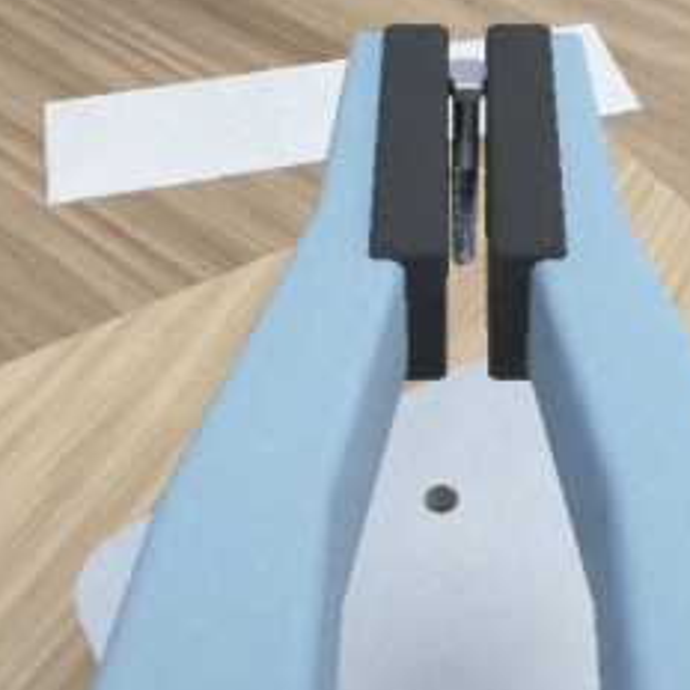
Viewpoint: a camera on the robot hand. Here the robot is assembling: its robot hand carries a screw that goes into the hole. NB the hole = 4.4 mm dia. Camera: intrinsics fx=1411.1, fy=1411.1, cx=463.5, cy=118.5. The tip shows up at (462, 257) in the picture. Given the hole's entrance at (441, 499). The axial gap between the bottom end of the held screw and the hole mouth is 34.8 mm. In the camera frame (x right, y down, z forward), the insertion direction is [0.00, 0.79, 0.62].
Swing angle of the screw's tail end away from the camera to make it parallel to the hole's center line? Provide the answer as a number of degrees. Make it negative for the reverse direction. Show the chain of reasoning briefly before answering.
If it were straight, the screw would be seen about 46° from end-on
It's seen about 45° from end-on
Its tail end leans 46 - 45 = 1° toward the camera, so its tip points away from the camera
So: 1

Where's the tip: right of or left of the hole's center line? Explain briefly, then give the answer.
Tip at (462, 257), hole at (441, 499)
Gap along the axis ≈ 34.8 mm
Pushed straight in, it lands at (462, 453)
Its miss has a component of 22.0 px right
Scale that way ≈ 7.88 px/mm
Offset = 22.0 / 7.88 = 2.8 mm
So: Right

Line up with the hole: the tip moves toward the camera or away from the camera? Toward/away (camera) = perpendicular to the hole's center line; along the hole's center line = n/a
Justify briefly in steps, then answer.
Tip at (462, 257), hole at (441, 499)
Gap along the axis ≈ 34.8 mm
Pushed straight in, it lands at (462, 453)
Its miss has a component of 45.8 px away from the camera
Scale that way ≈ 6.44 px/mm
Offset = 45.8 / 6.44 = 7.1 mm
So: Toward

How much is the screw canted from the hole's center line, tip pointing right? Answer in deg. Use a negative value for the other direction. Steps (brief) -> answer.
Tip at (462, 257)
20 mm back along its center line: (466, 122)
If it were straight, that would be at (462, 118)
The difference has a component of 3.4 px right
At about 9.55 px/mm, that's 3.4 / 9.55 = 0.4 mm
Its tail end leans asin(0.4 / 20) = 1° that way, so its tip points left
So: -1
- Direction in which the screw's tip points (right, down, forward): [-0.02, 0.77, 0.64]
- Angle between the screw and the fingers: 92°
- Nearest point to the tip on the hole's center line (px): (438, 302)
